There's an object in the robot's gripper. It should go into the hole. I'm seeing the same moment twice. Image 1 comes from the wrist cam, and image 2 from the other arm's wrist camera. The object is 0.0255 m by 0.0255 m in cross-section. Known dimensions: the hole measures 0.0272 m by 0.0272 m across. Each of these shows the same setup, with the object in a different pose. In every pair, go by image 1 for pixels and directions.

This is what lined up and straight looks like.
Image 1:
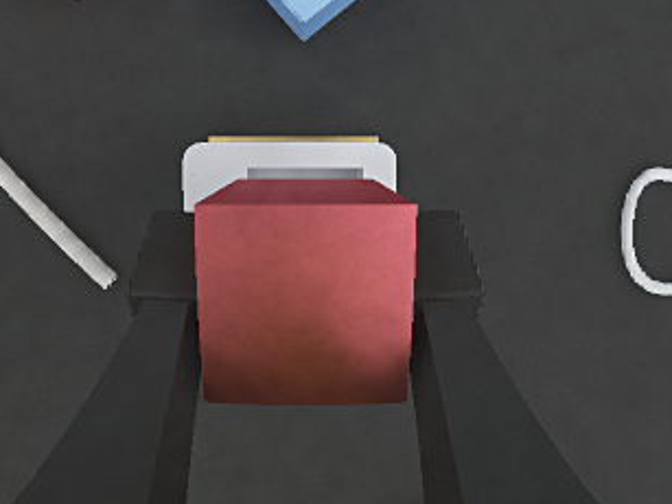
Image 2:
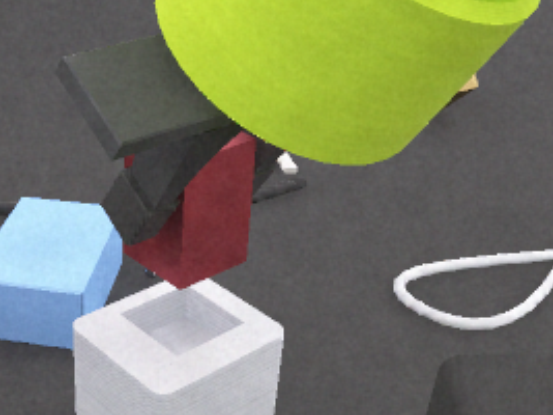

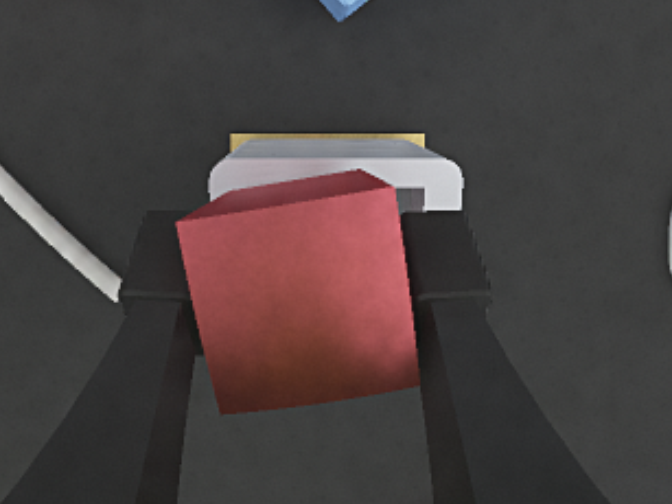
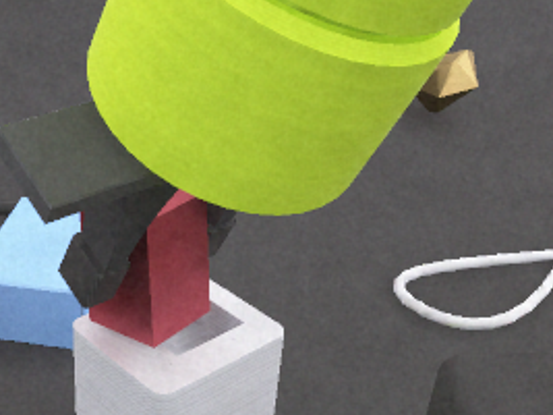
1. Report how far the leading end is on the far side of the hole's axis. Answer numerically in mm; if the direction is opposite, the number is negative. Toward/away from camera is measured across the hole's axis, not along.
-4.7
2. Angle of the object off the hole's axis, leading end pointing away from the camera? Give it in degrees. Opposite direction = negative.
6
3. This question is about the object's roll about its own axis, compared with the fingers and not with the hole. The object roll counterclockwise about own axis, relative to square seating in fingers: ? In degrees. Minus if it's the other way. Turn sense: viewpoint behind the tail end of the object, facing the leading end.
10
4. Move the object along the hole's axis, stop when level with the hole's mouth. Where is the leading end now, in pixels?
(305, 239)
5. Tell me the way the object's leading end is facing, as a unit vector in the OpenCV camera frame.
[0.01, -0.03, 1.00]

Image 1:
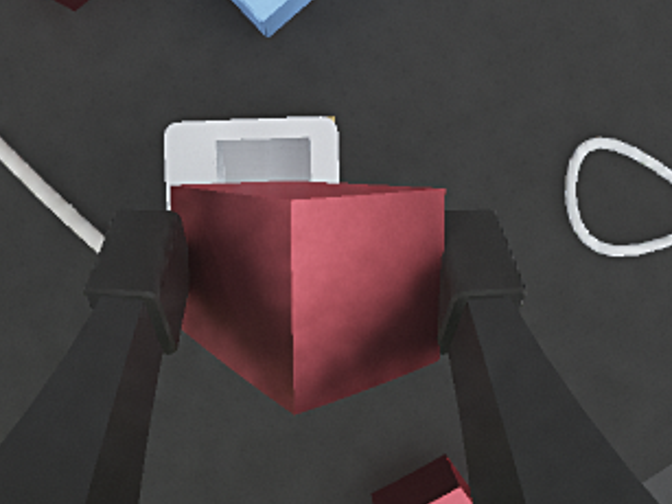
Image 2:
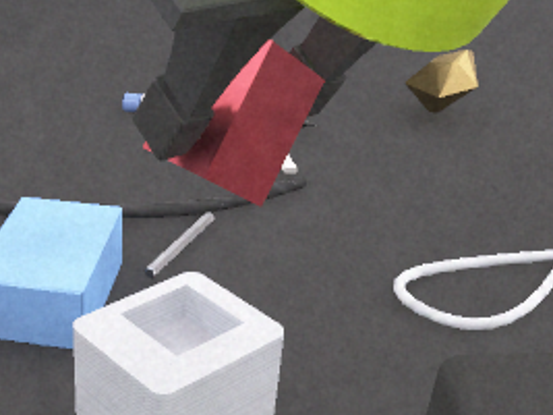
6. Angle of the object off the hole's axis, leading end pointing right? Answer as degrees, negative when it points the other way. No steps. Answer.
-35
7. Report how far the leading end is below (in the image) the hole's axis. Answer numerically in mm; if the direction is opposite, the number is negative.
7.3
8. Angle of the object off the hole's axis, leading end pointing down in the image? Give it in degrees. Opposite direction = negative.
2
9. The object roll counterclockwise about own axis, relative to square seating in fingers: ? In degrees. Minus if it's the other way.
1
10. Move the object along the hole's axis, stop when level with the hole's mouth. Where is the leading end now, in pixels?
(260, 211)
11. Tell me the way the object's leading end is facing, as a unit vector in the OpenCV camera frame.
[-0.57, 0.01, 0.82]

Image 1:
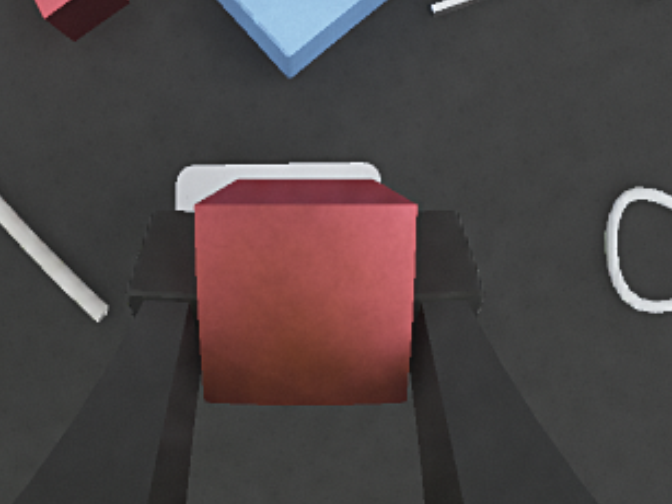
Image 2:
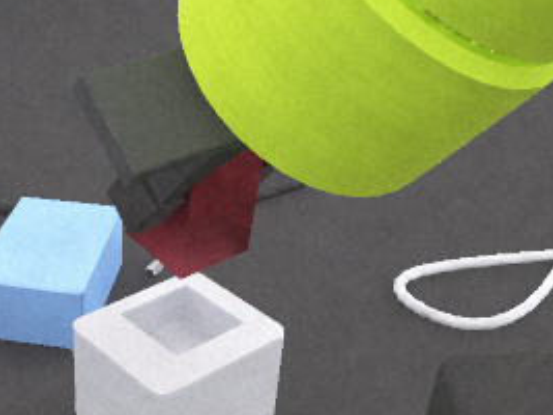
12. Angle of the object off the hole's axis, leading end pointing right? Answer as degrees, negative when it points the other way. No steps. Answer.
1
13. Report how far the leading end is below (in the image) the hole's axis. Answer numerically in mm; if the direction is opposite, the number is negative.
-1.7
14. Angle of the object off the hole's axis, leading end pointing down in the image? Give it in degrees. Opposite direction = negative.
-7
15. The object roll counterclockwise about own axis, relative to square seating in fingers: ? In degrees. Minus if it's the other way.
0
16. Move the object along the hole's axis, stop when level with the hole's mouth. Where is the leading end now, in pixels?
(302, 235)
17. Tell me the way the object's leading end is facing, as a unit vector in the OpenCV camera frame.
[0.00, -0.04, 1.00]

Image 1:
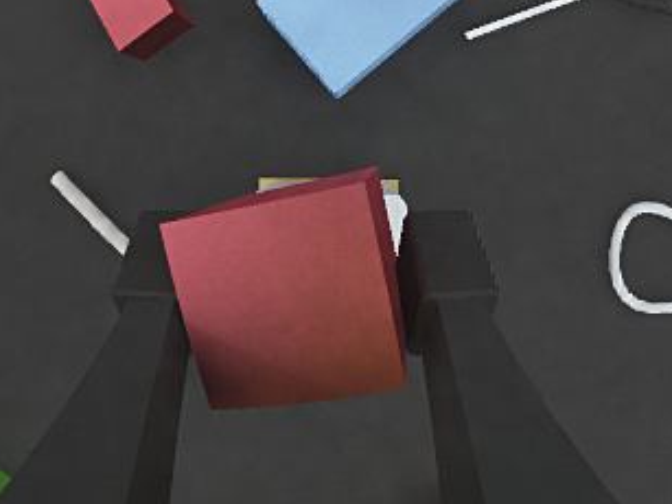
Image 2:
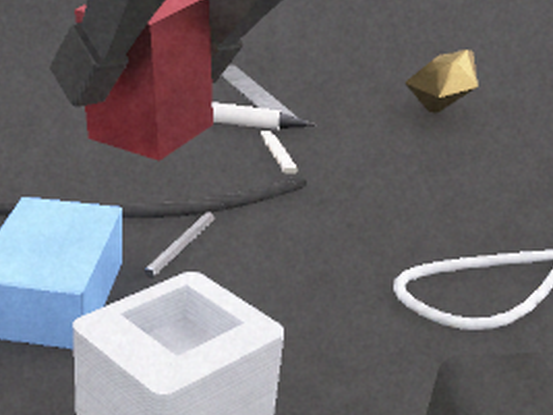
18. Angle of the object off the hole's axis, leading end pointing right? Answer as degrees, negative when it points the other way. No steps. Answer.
6
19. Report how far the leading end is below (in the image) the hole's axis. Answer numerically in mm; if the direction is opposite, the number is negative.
-15.8
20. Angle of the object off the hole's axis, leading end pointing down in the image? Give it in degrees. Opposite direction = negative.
0
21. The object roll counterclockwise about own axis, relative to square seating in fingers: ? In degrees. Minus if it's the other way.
13
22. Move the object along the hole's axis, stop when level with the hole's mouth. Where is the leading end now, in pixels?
(334, 206)
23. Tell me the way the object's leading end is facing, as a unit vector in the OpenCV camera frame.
[0.18, -0.03, 0.98]
